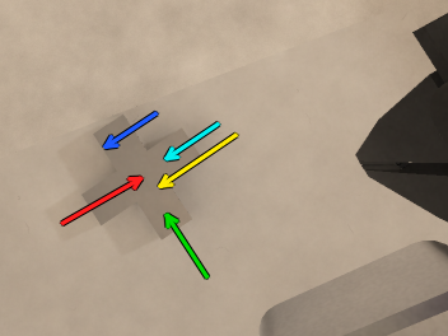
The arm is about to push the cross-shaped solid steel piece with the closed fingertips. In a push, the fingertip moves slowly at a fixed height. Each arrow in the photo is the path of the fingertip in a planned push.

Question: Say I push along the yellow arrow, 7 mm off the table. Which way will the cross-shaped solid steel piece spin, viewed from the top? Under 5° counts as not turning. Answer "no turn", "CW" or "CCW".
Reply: CW
